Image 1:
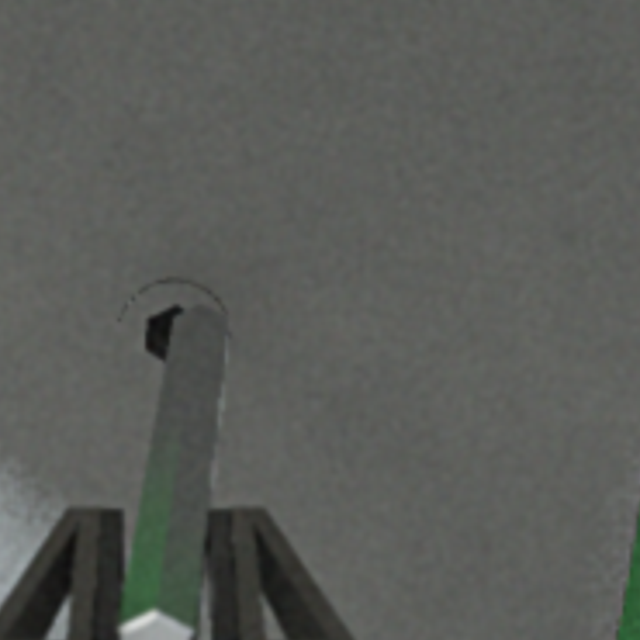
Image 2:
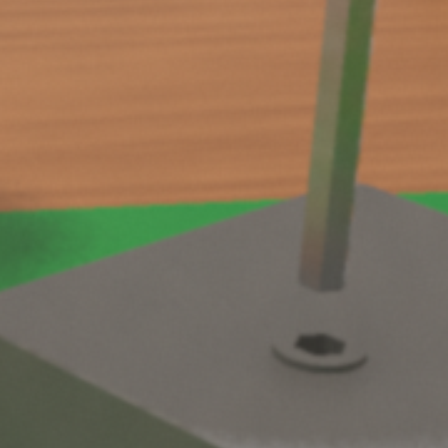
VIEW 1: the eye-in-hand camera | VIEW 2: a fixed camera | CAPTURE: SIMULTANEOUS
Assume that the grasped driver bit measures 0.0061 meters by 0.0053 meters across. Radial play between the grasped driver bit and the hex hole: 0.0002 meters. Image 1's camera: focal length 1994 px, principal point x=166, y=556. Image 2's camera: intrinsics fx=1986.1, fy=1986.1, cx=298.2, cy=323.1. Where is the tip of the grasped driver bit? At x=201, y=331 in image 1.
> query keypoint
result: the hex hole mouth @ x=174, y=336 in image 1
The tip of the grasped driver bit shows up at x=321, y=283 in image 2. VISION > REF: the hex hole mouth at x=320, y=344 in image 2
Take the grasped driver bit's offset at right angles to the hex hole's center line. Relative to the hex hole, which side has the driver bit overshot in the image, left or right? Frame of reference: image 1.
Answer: Right
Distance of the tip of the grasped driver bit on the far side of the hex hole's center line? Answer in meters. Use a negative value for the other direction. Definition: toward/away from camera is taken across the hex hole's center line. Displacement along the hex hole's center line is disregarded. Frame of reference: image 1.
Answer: -0.0027
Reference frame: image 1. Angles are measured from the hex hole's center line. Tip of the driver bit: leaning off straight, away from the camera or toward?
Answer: Toward
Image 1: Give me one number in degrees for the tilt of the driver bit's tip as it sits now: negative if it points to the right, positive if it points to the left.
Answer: -2°
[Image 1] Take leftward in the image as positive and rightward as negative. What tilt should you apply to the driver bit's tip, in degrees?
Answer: 2°
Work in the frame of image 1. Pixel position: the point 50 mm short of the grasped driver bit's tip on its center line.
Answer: x=166, y=572
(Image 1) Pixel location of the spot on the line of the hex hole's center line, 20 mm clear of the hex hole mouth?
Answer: x=168, y=409
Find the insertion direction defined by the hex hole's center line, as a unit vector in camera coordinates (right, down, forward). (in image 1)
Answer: [0.03, -0.43, 0.90]
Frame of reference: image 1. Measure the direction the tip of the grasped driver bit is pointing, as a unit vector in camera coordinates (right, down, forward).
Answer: [0.07, -0.45, 0.89]
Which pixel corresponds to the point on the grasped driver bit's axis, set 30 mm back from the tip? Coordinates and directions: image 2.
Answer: x=348, y=33
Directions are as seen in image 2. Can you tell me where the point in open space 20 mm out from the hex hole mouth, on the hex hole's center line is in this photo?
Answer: x=337, y=180
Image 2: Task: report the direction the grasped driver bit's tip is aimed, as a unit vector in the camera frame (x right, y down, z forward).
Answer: [-0.09, 0.89, 0.45]
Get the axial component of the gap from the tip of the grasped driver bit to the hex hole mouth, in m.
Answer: 0.0061 m
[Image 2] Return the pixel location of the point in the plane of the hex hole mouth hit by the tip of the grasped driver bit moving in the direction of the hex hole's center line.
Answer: x=316, y=330
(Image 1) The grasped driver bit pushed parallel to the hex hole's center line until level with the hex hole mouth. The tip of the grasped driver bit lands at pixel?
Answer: x=202, y=311
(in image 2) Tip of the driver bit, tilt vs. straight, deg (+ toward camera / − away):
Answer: -3°
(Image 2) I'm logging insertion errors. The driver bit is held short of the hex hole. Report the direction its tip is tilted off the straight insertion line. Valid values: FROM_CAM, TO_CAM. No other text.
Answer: FROM_CAM
